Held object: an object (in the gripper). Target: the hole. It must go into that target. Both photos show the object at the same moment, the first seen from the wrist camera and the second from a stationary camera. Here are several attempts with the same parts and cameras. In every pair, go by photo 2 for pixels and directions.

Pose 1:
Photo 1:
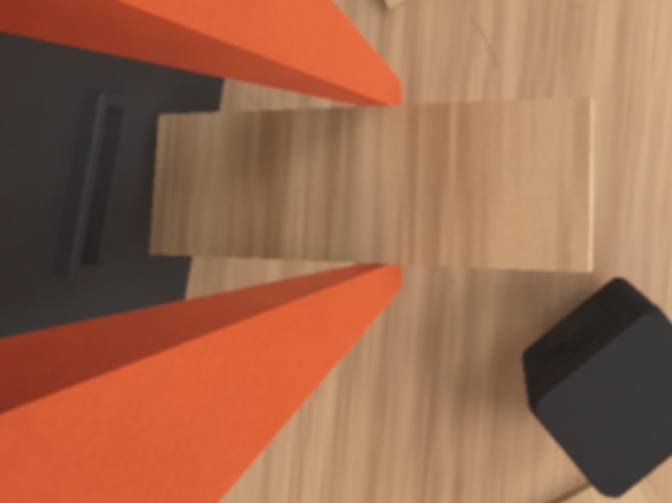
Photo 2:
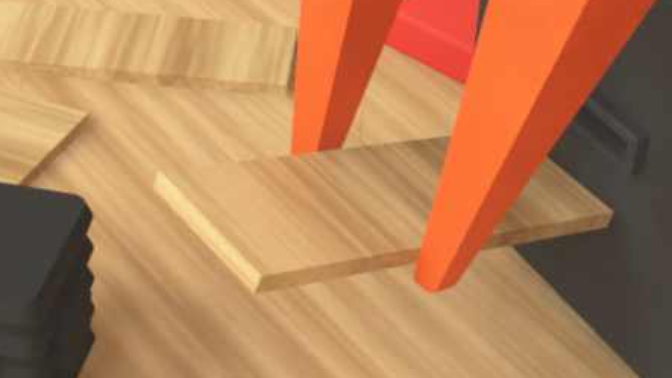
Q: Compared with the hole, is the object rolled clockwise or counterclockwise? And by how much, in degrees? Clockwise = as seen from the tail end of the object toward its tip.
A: 4.7 degrees clockwise
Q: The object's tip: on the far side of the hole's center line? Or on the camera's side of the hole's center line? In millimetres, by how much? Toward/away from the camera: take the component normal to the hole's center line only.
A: 7.9 mm to the far side
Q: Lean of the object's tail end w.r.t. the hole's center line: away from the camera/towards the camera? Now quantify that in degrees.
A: 18.9 degrees towards
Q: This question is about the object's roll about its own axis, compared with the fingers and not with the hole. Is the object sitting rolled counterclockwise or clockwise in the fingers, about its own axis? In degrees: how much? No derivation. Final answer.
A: 4.7 degrees clockwise
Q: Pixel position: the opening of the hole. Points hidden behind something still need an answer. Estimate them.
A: (579, 112)
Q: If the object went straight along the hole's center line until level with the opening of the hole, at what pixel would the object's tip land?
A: (571, 172)

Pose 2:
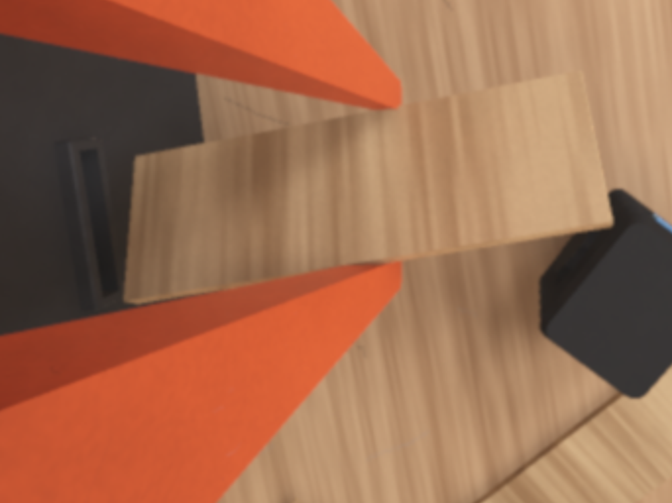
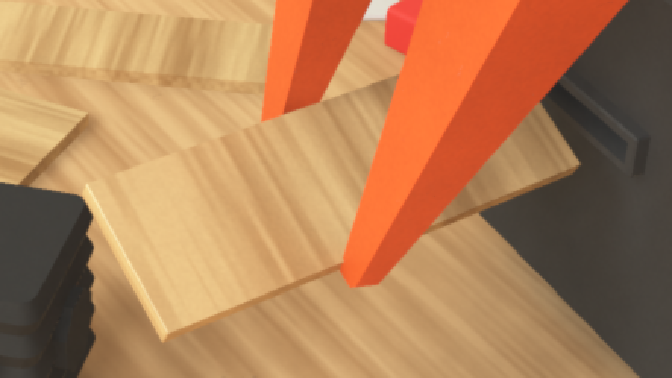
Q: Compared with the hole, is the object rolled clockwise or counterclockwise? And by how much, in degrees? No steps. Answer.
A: 28.1 degrees clockwise
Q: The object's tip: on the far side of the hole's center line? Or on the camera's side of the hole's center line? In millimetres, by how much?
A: 2.2 mm to the camera's side
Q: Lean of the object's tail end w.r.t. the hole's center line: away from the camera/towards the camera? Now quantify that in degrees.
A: 6.3 degrees towards
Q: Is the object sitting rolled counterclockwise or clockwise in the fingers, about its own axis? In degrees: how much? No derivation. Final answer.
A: 18.6 degrees clockwise
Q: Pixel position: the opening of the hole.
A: (579, 112)
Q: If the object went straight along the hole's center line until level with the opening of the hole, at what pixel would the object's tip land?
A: (581, 93)

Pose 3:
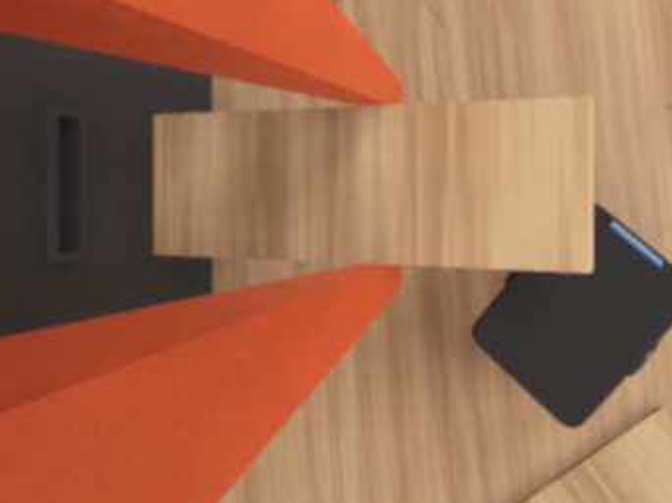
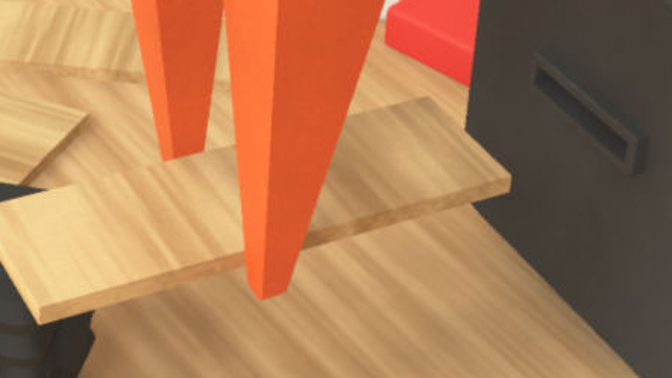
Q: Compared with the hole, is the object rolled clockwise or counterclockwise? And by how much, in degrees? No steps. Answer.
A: 0.0 degrees
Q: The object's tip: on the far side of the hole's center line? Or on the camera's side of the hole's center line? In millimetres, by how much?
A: 0.0 mm
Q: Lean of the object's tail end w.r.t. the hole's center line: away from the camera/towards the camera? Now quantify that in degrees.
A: 0.0 degrees
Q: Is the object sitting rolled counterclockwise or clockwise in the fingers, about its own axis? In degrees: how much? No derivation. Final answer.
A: 0.0 degrees
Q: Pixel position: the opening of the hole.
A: (579, 112)
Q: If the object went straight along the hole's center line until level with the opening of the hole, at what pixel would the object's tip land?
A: (579, 112)
